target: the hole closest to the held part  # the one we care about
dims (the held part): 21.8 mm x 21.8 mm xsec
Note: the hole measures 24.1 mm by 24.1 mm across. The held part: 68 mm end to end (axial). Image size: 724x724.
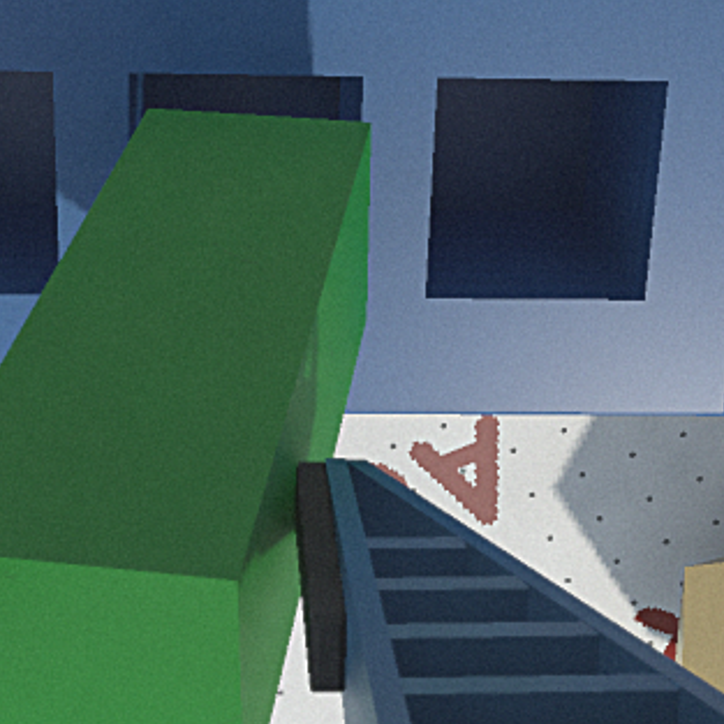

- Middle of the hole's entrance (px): (244, 188)
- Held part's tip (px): (260, 216)
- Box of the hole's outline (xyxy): [127, 72, 363, 297]
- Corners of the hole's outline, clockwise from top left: (127, 72), (363, 76), (355, 297), (131, 296)
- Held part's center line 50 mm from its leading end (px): (143, 522)
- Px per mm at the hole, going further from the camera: 9.2
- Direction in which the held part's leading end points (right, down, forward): [0.15, -0.53, 0.83]
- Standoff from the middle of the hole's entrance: 10 mm
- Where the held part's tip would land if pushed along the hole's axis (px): (258, 188)
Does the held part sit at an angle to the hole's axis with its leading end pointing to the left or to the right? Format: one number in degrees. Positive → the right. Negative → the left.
11.6
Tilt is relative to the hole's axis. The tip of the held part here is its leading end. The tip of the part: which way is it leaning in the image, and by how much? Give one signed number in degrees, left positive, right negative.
-11.6°
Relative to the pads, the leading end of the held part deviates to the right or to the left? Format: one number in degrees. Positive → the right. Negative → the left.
11.1
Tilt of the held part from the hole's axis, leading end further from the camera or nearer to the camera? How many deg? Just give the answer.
Nearer, 10.3°
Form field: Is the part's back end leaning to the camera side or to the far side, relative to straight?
The back end leans 10.3° to the far side.
